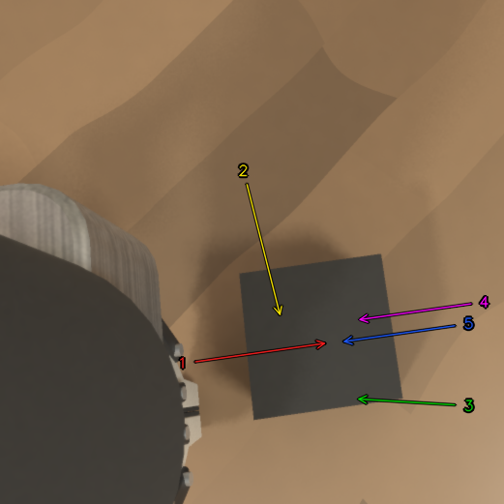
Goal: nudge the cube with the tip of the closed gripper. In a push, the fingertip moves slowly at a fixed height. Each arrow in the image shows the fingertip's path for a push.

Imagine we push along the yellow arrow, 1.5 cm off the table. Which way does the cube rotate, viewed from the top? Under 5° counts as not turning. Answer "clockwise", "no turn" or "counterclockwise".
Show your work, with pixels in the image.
The push goes from (246, 184) to (279, 314).
In the image, it goes mostly down.
The center of mass is at (325, 339).
The push's line passes left of the center of mass.
Pushing down, left of the center of mass, turns it counterclockwise.
Answer: counterclockwise
